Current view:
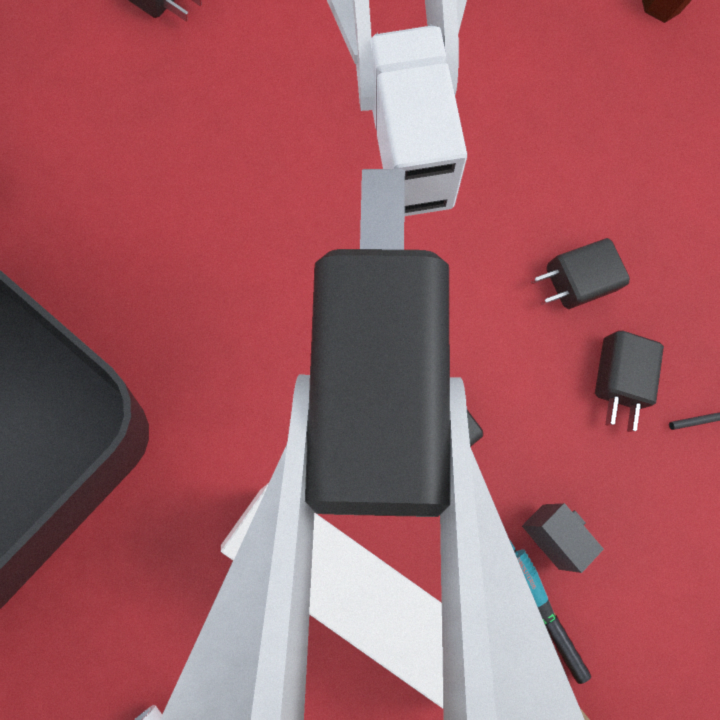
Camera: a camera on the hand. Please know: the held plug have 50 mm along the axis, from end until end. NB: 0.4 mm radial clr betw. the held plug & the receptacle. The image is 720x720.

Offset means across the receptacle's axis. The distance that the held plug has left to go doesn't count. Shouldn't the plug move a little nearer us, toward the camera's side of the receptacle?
No
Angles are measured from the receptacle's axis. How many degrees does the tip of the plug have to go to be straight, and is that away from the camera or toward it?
2°, toward the camera
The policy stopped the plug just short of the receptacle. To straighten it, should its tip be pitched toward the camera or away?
Its tip should be pitched toward the camera.
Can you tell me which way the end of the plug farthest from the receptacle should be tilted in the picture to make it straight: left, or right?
Right
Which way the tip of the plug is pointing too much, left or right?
It points too much to the right.
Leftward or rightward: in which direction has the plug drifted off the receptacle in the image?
Leftward
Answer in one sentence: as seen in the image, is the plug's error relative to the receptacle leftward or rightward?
Its error is leftward.
